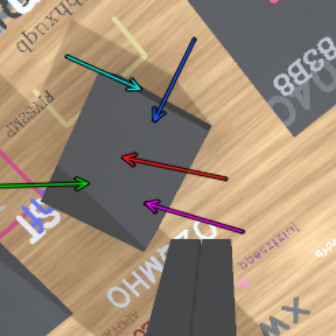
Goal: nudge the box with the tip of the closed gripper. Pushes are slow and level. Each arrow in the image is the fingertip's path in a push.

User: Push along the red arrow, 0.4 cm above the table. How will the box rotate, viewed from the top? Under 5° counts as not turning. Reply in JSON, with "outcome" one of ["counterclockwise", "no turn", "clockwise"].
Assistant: {"outcome": "no turn"}
